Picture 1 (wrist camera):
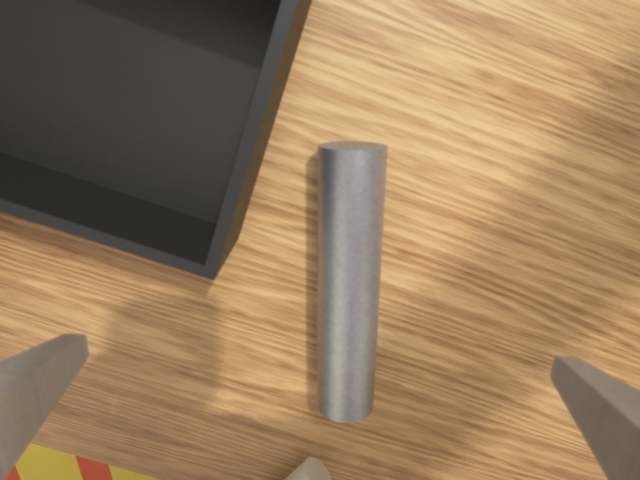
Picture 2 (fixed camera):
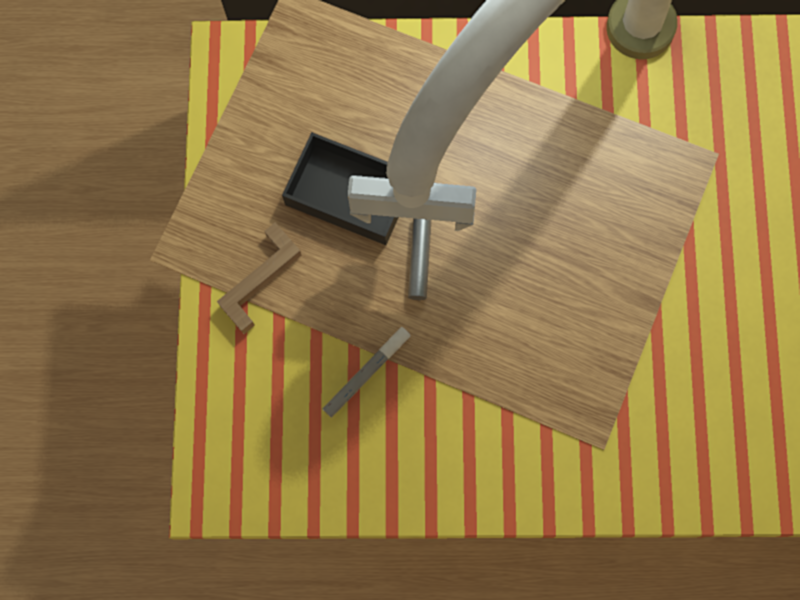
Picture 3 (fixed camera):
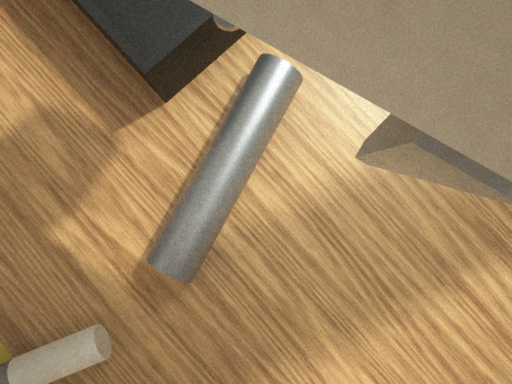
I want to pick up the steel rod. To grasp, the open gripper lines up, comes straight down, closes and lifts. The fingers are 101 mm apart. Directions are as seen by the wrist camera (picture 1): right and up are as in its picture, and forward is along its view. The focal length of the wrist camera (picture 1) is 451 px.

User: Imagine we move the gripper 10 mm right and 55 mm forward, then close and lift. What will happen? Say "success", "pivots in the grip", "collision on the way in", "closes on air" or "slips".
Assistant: closes on air

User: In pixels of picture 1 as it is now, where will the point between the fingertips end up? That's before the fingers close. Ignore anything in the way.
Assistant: (349, 312)
